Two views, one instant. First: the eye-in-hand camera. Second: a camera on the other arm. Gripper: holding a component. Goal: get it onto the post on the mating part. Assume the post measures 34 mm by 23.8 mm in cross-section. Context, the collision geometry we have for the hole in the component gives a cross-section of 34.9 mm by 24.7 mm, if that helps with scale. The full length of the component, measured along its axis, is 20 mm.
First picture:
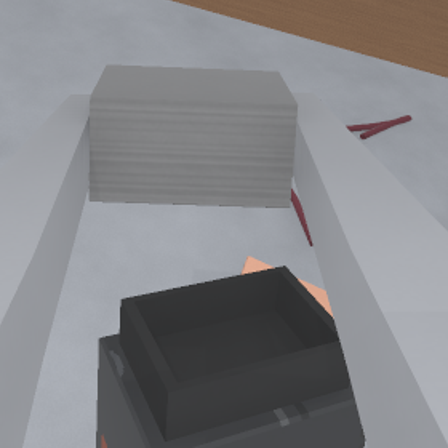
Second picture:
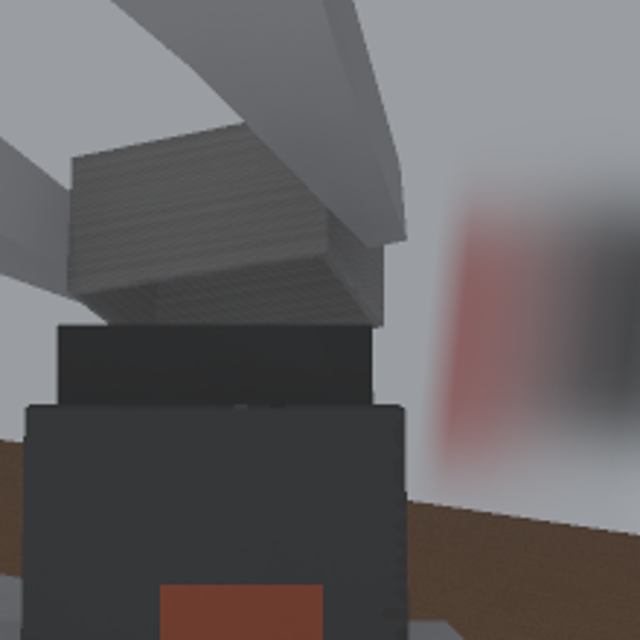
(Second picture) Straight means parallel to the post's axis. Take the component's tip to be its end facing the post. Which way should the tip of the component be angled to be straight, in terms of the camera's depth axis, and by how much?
Away from the camera, 5.4°
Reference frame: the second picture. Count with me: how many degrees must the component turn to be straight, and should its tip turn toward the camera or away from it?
5.4 degrees, away from the camera.
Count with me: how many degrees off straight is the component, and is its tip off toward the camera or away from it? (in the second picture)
5.4 degrees, toward the camera.
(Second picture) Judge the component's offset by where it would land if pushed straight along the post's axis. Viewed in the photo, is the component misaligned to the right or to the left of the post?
Right
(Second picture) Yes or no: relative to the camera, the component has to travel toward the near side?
Yes
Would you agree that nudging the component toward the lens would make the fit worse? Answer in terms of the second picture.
No
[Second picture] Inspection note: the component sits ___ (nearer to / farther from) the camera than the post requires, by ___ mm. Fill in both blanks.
Farther from, 27.8 mm
